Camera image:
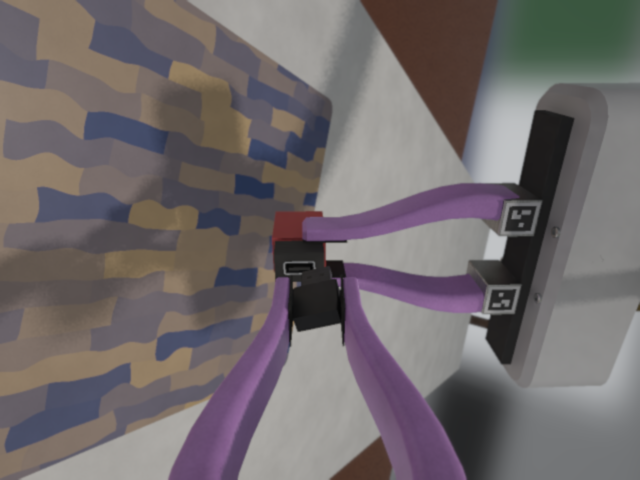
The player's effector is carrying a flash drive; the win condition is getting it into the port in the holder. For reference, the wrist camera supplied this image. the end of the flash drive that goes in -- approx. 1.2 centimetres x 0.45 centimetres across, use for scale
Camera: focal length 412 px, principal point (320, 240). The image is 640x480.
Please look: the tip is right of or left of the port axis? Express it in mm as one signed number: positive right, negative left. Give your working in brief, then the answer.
Tip at (316, 272), port at (299, 268)
Gap along the axis ≈ 11.3 mm
Pushed straight in, it lands at (315, 260)
Its miss has a component of 16.6 px right
Scale that way ≈ 2.24 px/mm
Offset = 16.6 / 2.24 = 7.4 mm
=> 7.4

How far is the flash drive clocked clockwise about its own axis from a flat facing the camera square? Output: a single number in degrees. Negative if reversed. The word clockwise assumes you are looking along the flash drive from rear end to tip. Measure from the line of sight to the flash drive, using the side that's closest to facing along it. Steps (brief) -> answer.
Across its tip, its midline runs from (303, 276) to (330, 269)
Square to the camera, that would run from (302, 273) to (331, 272)
So it's rolled about 15° counterclockwise
=> -15

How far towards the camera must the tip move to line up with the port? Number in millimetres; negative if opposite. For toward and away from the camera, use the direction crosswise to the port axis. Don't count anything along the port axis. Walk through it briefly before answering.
Tip at (316, 272), port at (299, 268)
Gap along the axis ≈ 11.3 mm
Pushed straight in, it lands at (315, 260)
Its miss has a component of 7.2 px closer to the camera
Scale that way ≈ 1.96 px/mm
Offset = 7.2 / 1.96 = 3.7 mm
=> -3.7

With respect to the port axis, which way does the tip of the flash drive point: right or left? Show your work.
Tip at (316, 272)
30 mm back along its center line: (316, 318)
If it were straight, that would be at (320, 315)
The difference has a component of 3.2 px left
At about 2.81 px/mm, that's 3.2 / 2.81 = 1.1 mm
Its rear end leans asin(1.1 / 30) = 2° that way, so its tip points right
=> right

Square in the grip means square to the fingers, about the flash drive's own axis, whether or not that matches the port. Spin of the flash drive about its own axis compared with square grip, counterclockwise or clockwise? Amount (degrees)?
15° counterclockwise

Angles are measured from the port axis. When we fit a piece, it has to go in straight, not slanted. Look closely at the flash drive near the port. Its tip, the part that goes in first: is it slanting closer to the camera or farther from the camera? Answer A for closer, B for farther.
A

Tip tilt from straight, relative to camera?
3° toward the camera.

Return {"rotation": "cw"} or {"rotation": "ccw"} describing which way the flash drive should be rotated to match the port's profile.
{"rotation": "cw"}

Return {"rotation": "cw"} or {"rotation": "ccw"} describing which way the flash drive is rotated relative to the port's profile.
{"rotation": "ccw"}

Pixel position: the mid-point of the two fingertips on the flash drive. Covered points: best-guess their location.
(316, 293)

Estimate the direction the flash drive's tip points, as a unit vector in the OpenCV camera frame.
[-0.01, -0.48, 0.88]
